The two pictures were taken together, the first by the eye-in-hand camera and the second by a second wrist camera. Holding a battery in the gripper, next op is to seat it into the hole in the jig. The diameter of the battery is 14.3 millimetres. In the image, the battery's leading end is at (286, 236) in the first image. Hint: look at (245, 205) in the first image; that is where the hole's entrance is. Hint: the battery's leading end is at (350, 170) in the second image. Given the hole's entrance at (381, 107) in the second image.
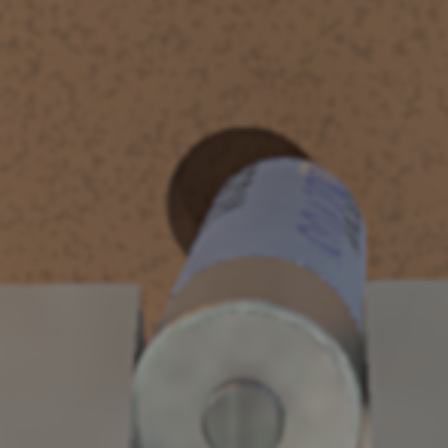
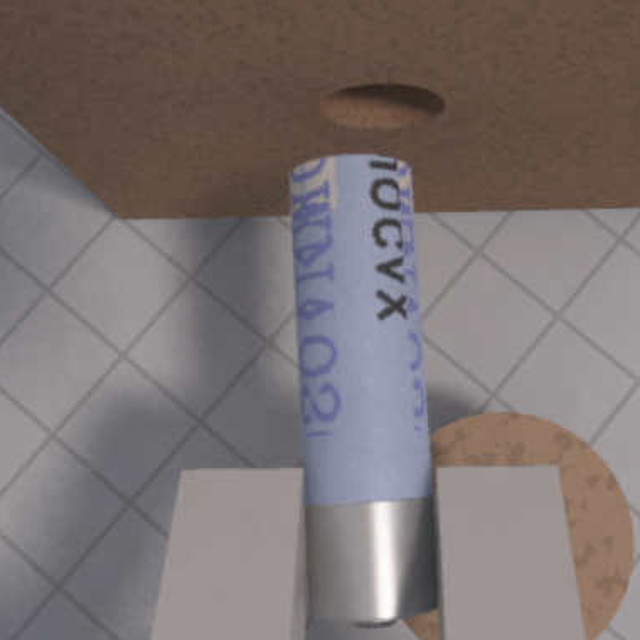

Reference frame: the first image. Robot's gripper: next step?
Swing the battery's rear end 2 degrees right, pivoting on its tip. Shift the battery 3.9 mm left and 1.2 mm up in the image. Then guide it straight in.
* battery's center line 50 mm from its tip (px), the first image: (244, 417)
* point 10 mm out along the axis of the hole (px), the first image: (241, 228)
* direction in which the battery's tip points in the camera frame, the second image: [-0.06, -0.99, 0.16]
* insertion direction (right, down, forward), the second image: [-0.02, -0.99, 0.16]
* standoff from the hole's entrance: 8.1 mm
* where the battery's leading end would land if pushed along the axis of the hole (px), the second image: (348, 104)
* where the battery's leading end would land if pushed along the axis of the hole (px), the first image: (287, 217)
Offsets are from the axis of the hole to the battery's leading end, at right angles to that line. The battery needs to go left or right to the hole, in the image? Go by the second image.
Right
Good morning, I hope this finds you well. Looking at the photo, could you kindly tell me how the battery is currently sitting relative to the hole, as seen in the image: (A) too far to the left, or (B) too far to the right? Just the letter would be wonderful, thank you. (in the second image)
A
